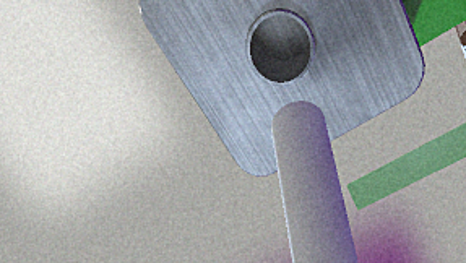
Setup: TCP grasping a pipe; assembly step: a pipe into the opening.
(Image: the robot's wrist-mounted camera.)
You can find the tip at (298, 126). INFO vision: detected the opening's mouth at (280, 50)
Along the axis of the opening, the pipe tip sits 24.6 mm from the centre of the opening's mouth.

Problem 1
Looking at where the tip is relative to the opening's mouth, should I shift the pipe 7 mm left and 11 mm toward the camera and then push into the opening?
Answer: No. Tilt the pipe's back end 10 degrees left and 13 degrees toward the camera, pivoting on its tip. Then make that move, and push it straight in.
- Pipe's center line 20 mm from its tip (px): (308, 176)
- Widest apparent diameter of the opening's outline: 68 px
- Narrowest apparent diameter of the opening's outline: 61 px
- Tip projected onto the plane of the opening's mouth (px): (300, 92)
